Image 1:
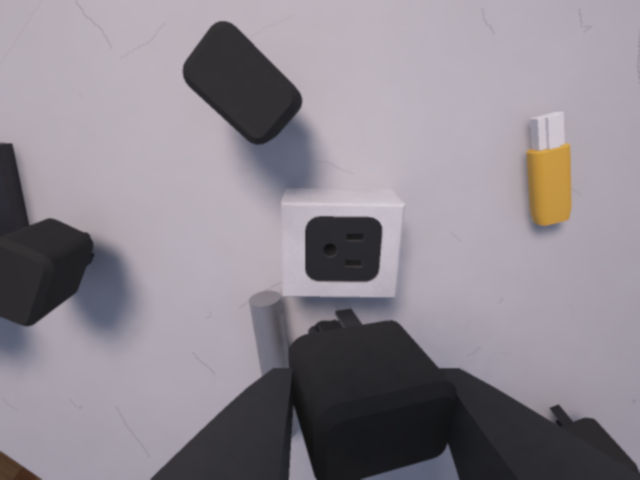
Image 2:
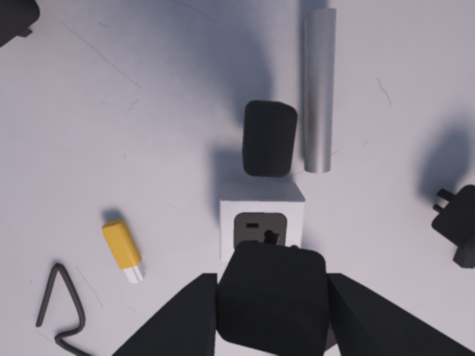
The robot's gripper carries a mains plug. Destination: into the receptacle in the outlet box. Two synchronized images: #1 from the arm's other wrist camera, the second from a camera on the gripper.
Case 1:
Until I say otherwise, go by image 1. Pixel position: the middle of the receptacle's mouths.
(343, 250)
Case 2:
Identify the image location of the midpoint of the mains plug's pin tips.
(329, 327)
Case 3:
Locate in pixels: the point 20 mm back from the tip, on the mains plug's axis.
(348, 362)
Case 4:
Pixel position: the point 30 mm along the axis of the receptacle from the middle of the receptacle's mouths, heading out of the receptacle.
(348, 279)
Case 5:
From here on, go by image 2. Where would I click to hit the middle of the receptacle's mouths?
(259, 234)
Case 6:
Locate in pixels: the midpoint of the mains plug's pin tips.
(282, 246)
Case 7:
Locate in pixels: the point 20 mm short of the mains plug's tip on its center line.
(277, 272)
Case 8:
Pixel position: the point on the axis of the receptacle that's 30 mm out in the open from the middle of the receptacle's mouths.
(264, 263)
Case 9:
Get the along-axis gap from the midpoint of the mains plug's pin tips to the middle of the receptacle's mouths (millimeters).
37 mm
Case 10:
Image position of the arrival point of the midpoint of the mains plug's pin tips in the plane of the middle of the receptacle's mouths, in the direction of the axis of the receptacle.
(272, 212)
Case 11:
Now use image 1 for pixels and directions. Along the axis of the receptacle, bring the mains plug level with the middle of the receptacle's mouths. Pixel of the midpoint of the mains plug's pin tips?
(326, 282)
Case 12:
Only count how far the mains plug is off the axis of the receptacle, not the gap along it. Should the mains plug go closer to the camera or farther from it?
Closer
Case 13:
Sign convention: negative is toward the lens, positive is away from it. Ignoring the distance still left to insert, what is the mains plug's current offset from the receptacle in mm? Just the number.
15
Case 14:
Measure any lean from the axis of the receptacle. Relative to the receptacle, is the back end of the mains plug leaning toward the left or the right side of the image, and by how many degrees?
Toward the right side, 16 degrees
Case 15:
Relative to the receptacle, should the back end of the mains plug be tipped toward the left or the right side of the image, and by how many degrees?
Toward the left side, 16 degrees
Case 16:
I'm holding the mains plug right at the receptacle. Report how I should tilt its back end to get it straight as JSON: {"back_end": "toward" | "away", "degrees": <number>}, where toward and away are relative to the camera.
{"back_end": "toward", "degrees": 3}
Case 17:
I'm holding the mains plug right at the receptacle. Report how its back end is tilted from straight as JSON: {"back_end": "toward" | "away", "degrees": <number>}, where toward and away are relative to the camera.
{"back_end": "away", "degrees": 3}
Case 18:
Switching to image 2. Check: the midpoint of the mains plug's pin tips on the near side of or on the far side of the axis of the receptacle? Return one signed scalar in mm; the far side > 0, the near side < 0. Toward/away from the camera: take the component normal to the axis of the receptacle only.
-14
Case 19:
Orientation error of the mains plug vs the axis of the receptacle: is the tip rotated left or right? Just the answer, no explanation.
Right
